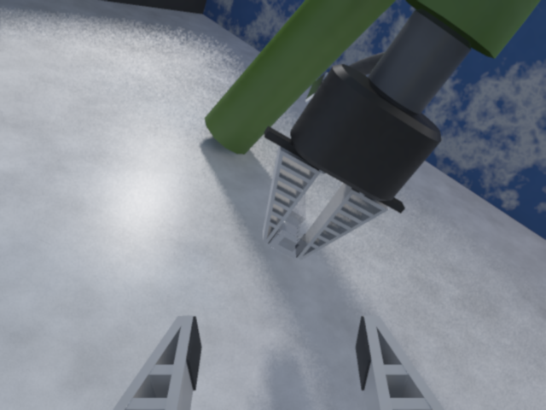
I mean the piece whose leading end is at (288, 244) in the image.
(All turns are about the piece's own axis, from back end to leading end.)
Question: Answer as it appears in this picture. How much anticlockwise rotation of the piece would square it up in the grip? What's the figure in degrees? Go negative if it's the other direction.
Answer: 3.3
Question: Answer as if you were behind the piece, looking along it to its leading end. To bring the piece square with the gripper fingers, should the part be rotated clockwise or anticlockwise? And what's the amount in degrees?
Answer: clockwise, 3.3°
